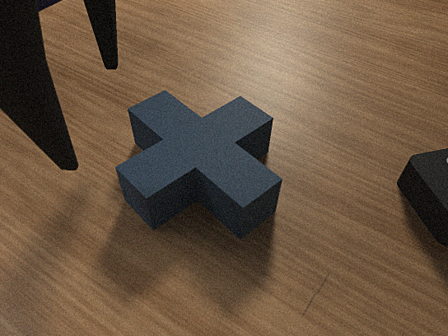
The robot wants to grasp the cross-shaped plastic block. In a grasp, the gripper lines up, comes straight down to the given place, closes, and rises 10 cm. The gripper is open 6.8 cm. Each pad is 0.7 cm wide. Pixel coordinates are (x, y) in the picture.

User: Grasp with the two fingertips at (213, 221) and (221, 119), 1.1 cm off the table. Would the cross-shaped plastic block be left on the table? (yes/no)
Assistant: no
